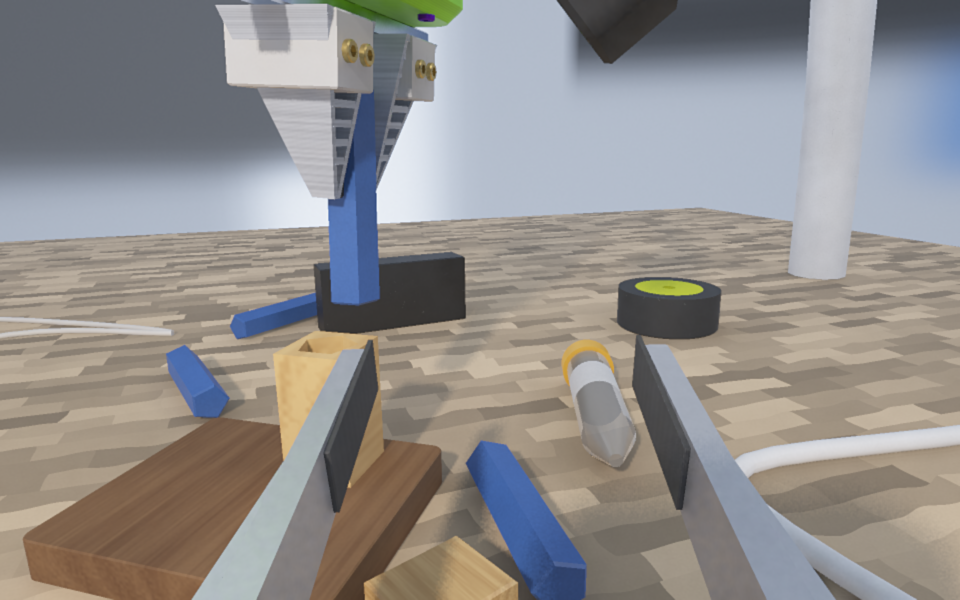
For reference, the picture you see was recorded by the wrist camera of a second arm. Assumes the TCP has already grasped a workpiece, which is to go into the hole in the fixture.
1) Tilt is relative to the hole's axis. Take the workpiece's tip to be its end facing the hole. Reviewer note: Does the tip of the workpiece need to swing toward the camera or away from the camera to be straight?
The tip needs to swing 2° away from the camera.

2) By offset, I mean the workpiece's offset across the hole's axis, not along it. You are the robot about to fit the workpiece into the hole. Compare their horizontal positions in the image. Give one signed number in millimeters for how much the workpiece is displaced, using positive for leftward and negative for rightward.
-8.3 mm

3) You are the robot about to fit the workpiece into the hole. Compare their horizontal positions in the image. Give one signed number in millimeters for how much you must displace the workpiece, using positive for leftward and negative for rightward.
+8.3 mm

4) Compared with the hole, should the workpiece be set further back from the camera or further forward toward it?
Further forward

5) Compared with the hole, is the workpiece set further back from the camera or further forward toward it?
Further back

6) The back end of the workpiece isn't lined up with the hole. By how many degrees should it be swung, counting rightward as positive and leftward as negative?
-2°

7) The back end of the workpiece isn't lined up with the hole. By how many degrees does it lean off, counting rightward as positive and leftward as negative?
+2°
